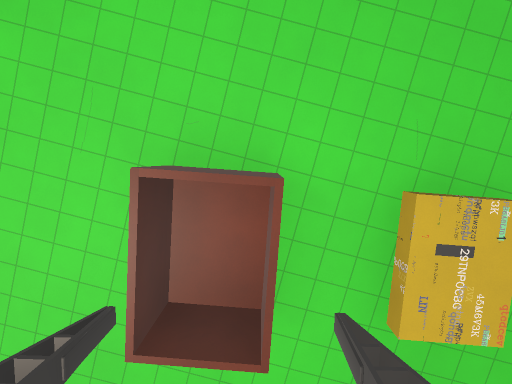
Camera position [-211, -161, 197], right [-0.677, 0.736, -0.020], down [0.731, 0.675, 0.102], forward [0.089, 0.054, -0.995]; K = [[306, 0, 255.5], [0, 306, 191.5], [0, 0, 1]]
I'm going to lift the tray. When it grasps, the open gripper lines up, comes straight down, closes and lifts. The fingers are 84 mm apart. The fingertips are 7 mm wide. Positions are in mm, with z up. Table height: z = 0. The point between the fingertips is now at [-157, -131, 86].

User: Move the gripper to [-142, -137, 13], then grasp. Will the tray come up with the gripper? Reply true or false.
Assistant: true

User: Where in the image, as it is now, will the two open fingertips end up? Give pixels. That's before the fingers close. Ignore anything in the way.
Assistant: [147, 266] and [282, 270]
